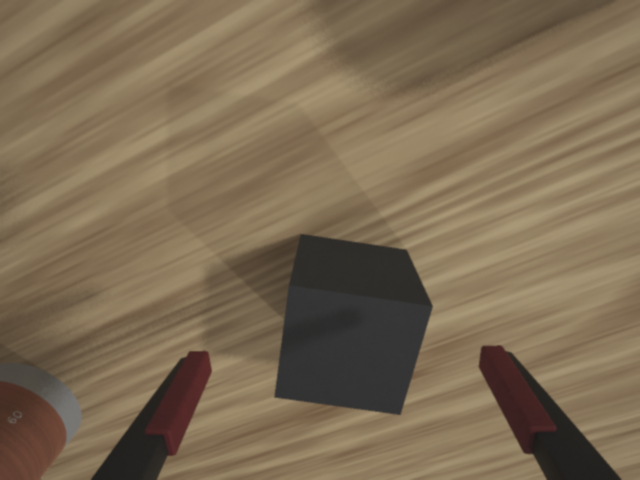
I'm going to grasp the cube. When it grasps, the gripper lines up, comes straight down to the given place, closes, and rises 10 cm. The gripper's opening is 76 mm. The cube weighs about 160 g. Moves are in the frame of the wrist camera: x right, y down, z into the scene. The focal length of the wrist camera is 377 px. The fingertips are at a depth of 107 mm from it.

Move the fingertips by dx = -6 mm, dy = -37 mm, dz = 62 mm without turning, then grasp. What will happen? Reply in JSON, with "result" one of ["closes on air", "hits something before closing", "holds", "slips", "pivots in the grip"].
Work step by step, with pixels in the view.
Open fingertips: [236, 235] and [406, 229]
Their height above the table: 25 mm
Way in: clear.
Between the pads: nothing. They close 7 mm to the side of it.
Answer: {"result": "closes on air"}

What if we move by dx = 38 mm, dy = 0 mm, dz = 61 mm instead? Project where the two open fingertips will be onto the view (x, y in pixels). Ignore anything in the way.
[335, 317] and [508, 313]

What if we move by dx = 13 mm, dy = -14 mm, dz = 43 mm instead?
[275, 291] and [467, 286]

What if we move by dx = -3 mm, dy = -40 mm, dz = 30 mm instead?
[227, 225] and [436, 218]

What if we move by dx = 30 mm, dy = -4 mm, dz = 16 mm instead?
[314, 333] and [550, 328]

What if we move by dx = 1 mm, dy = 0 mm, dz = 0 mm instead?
[214, 361] and [482, 356]

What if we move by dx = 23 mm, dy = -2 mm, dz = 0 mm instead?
[290, 354] and [561, 349]

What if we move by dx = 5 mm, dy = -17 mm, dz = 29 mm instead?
[247, 290] and [459, 284]
